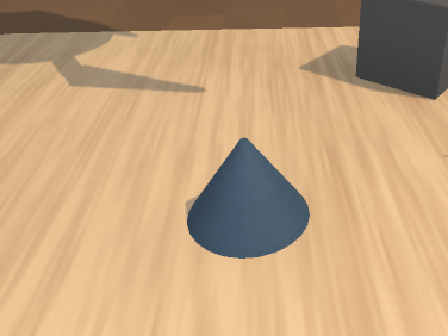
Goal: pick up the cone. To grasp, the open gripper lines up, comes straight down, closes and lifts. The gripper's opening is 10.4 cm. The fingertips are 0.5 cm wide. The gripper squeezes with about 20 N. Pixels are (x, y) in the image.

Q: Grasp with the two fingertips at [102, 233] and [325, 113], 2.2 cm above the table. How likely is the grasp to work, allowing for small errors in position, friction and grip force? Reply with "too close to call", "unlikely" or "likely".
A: too close to call
